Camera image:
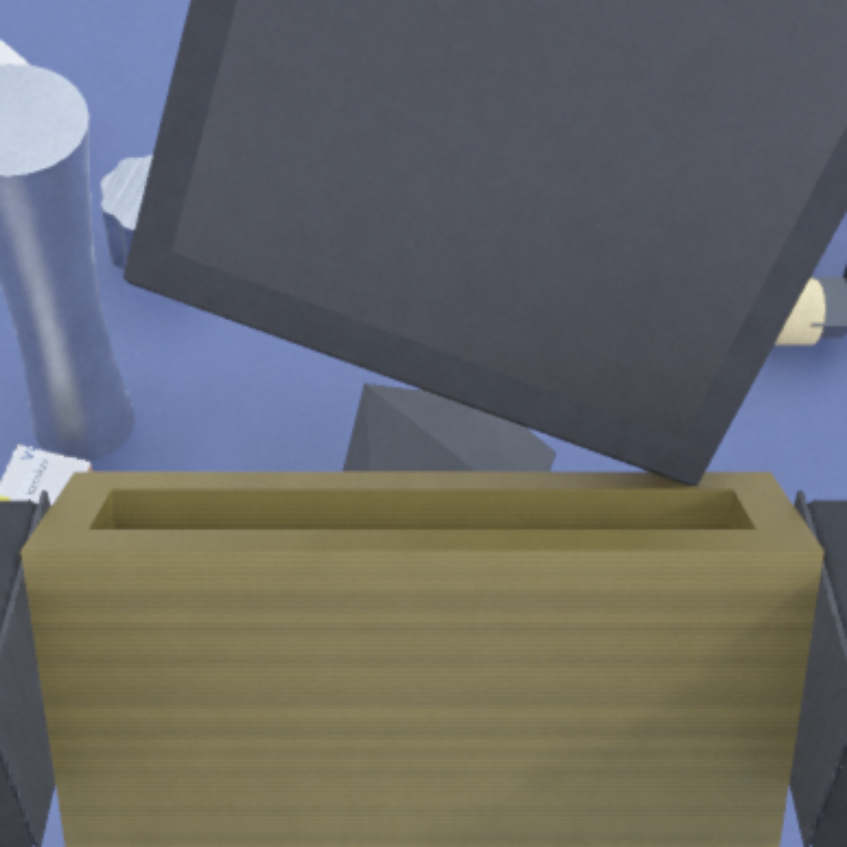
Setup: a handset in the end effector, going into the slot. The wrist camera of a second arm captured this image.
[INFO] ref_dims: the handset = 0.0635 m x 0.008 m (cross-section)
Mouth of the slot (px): (422, 508)
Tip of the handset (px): (419, 376)
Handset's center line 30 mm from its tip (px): (528, 97)
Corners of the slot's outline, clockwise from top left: (111, 488), (732, 488), (756, 529), (88, 529)
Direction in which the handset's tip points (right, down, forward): [-0.34, 0.77, 0.53]
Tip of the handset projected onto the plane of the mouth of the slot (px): (419, 476)
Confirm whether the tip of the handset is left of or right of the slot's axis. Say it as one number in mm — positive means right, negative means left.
-0.3
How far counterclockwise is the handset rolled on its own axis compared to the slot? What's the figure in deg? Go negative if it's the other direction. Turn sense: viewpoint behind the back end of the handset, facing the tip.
-2
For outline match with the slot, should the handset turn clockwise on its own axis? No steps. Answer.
No
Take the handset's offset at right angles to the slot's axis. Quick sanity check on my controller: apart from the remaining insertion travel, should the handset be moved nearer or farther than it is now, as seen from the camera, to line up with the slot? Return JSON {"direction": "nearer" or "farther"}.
{"direction": "nearer"}
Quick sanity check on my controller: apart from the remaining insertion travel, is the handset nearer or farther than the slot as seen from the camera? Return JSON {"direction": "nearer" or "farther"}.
{"direction": "farther"}
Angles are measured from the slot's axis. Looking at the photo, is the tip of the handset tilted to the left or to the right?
To the left.
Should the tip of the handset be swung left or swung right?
It should be swung right.
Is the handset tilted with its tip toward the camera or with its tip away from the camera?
It's tilted 8° with its tip away from the camera.
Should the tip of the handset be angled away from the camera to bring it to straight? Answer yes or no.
no
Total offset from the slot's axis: 9.6 mm
